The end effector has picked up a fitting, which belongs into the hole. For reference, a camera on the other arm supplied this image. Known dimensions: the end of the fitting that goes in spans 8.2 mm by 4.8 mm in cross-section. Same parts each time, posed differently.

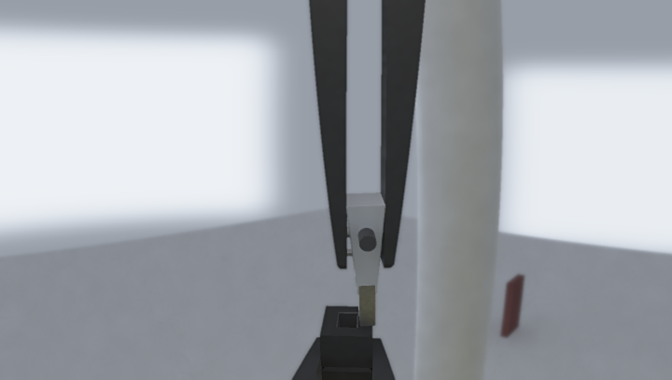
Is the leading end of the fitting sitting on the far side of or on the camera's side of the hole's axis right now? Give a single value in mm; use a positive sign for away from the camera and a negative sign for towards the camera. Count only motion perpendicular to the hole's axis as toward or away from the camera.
-2.7
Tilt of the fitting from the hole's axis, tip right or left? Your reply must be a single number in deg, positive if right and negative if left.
1.4
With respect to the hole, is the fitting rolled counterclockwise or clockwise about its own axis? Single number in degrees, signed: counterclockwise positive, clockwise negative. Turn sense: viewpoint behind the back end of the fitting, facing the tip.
4.1
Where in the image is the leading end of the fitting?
(367, 319)
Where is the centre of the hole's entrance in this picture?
(347, 319)

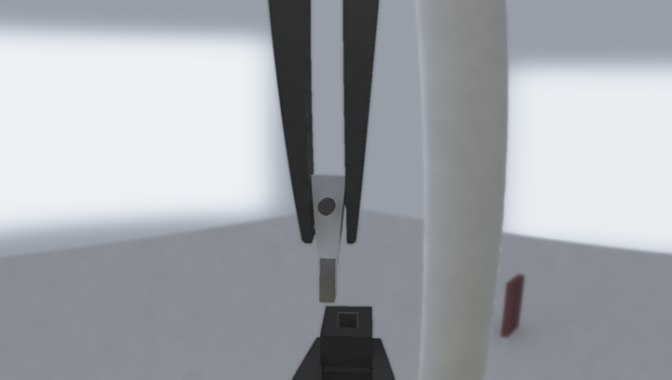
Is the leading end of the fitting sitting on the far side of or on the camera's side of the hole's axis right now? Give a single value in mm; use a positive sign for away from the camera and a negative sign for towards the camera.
1.8
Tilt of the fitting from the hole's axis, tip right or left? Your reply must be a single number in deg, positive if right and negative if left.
-2.0
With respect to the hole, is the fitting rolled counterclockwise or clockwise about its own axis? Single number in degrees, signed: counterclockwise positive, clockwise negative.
0.0
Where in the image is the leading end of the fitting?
(328, 298)
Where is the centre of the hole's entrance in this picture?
(347, 319)

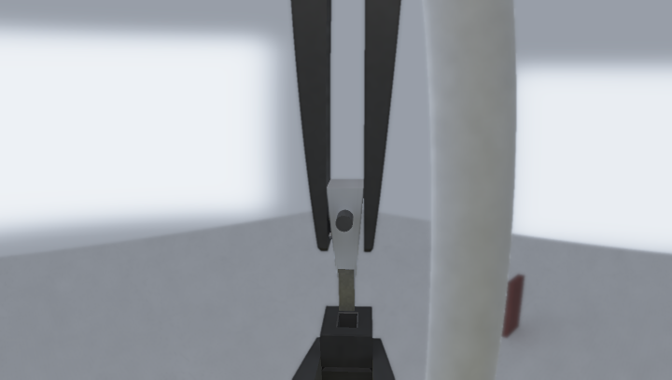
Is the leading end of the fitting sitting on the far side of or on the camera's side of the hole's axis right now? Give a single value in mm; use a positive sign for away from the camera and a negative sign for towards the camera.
0.0
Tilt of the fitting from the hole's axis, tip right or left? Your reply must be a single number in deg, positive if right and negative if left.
0.0
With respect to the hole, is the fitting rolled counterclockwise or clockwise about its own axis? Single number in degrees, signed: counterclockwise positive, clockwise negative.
0.0
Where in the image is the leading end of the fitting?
(347, 305)
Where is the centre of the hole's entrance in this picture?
(347, 319)
